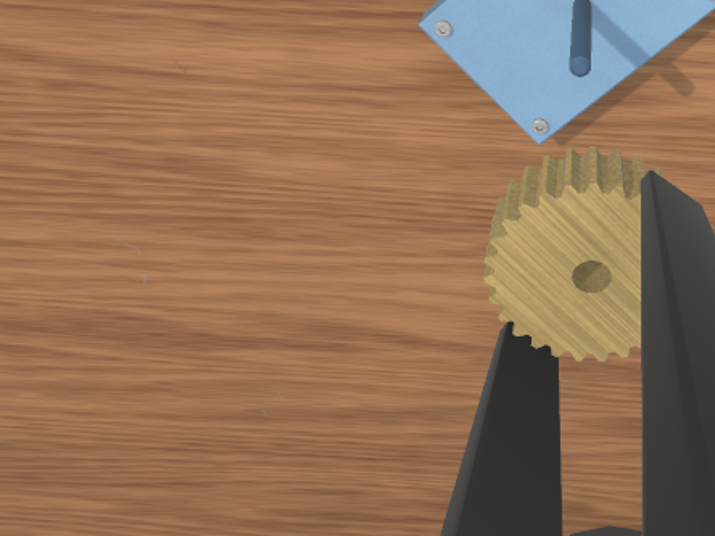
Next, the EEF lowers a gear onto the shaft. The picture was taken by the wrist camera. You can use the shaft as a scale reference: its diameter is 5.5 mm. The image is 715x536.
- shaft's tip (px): [580, 68]
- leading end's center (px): [591, 234]
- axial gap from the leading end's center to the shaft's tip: 71.5 mm
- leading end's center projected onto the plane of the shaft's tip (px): [592, 69]
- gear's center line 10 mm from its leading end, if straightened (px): [591, 270]
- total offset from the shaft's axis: 2.9 mm
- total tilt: 0°
